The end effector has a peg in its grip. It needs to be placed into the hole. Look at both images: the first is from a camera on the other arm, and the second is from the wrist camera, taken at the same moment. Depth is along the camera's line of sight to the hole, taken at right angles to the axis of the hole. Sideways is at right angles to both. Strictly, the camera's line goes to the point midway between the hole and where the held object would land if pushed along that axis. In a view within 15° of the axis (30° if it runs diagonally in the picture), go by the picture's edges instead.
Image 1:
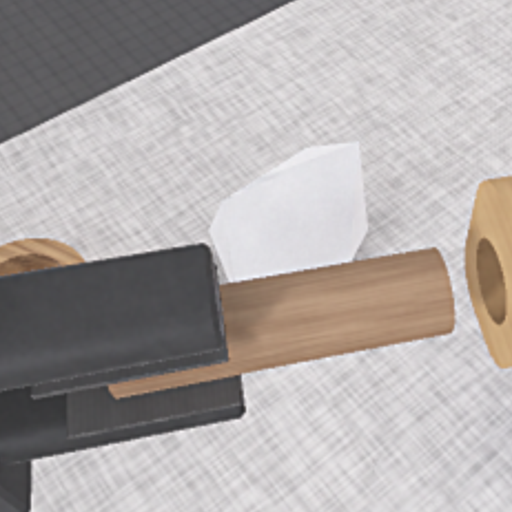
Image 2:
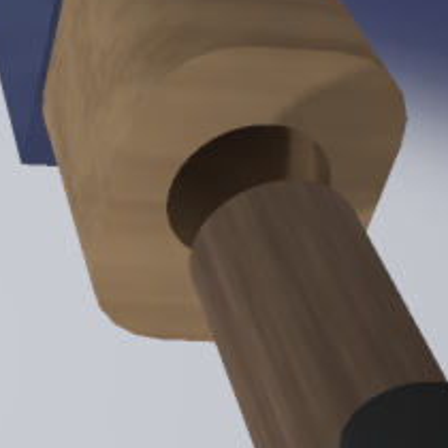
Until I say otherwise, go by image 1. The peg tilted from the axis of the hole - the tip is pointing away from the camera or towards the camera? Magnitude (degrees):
0°
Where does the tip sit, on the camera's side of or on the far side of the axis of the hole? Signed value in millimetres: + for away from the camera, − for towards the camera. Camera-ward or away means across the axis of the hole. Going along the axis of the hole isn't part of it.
0.0
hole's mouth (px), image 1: (490, 281)
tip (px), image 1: (441, 290)
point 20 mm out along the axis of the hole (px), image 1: (389, 300)
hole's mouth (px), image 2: (248, 195)
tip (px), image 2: (273, 250)
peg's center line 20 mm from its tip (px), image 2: (335, 385)
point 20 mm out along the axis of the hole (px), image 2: (303, 315)
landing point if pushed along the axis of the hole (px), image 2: (248, 195)
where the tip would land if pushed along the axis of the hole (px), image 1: (490, 281)
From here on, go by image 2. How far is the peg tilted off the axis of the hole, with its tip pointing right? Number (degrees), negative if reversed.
0
